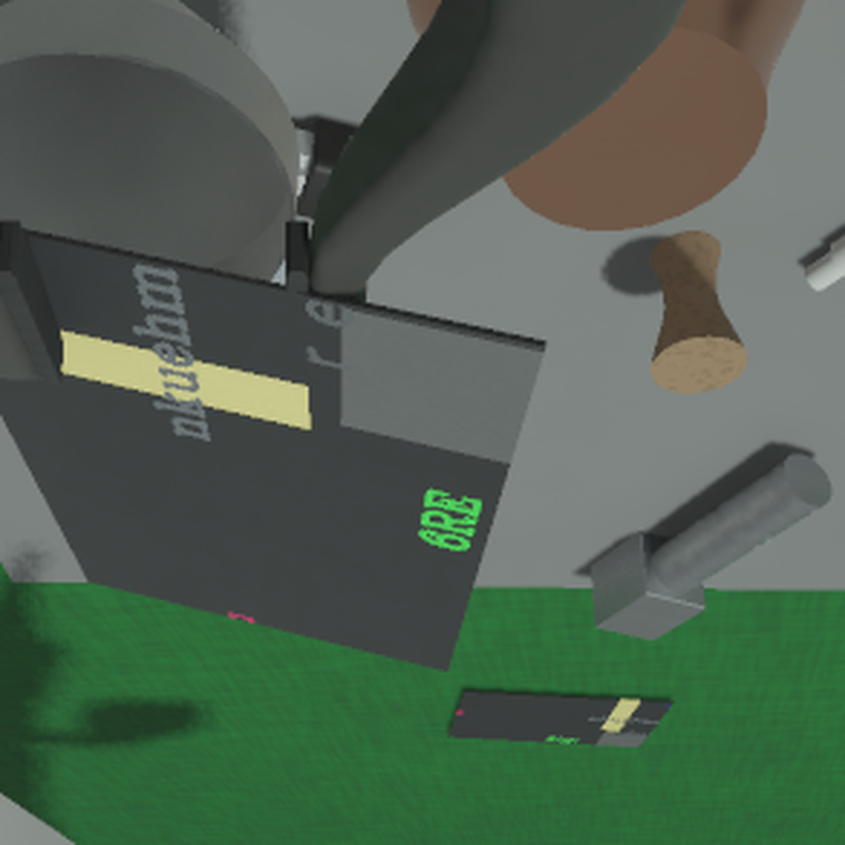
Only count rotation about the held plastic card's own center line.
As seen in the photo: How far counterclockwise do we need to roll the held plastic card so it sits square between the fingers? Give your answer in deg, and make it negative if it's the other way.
15
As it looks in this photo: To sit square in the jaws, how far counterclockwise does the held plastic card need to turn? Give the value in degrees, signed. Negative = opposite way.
15
